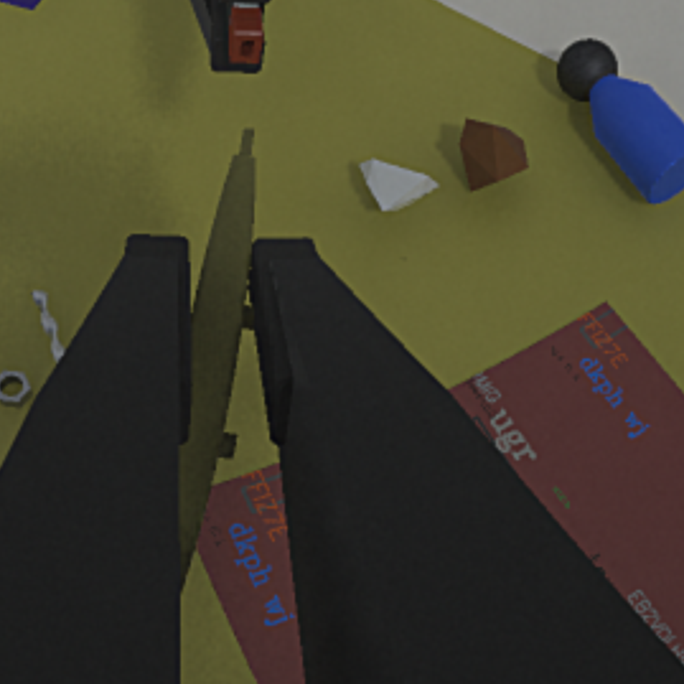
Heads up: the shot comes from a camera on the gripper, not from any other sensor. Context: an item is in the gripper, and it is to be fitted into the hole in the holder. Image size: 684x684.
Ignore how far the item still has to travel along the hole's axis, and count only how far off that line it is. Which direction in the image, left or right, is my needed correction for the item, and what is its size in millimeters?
Right, 1.0 mm
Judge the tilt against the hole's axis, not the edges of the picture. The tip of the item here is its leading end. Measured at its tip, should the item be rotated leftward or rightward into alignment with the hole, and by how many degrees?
Leftward, 9°
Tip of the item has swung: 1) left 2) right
2
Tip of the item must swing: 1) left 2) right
1
